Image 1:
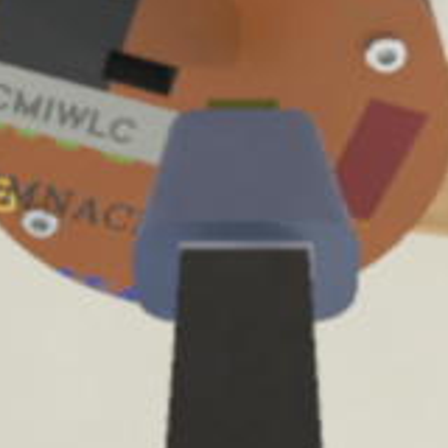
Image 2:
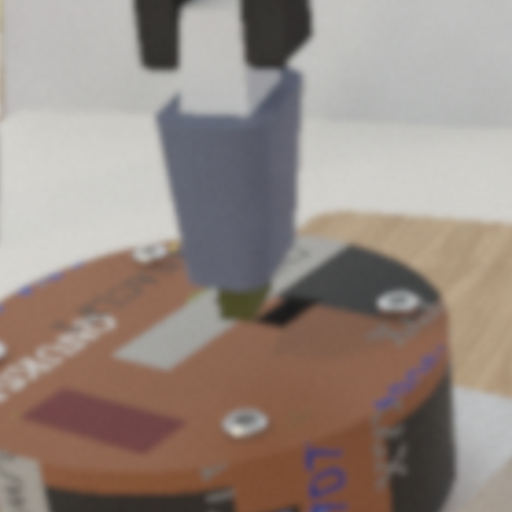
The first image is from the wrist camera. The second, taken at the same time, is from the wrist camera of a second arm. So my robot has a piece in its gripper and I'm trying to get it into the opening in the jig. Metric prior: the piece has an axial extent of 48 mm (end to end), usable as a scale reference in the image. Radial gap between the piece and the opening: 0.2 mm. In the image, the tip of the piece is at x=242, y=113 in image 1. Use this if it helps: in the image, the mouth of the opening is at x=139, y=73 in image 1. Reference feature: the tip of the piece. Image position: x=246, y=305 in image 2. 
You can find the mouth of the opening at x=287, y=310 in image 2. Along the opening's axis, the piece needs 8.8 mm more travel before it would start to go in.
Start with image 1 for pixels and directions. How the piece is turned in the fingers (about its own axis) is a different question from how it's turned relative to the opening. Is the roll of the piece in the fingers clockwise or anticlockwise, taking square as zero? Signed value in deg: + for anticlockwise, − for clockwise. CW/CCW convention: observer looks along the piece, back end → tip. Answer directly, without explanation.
0.0
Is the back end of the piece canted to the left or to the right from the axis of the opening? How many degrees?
Right, 0.8°
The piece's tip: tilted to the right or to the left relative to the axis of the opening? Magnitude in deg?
Left, 0.8°
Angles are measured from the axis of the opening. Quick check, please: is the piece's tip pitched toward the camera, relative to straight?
No
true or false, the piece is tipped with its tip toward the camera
false
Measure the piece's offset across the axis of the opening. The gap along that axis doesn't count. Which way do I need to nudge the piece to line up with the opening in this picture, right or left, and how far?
Left, 16.2 mm
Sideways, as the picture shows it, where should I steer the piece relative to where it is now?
Further left
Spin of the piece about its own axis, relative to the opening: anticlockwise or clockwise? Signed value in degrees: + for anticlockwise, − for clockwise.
19.1
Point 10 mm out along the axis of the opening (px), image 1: x=133, y=112
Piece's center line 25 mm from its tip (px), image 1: x=244, y=225
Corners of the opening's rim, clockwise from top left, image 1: x=110, y=49, x=177, y=68, x=167, y=96, x=101, y=77
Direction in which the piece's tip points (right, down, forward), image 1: [-0.01, -0.50, 0.87]
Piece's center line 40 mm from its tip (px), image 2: x=228, y=53
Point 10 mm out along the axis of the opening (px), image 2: x=281, y=254
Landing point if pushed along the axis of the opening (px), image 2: x=252, y=356
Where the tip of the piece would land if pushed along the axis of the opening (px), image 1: x=242, y=79
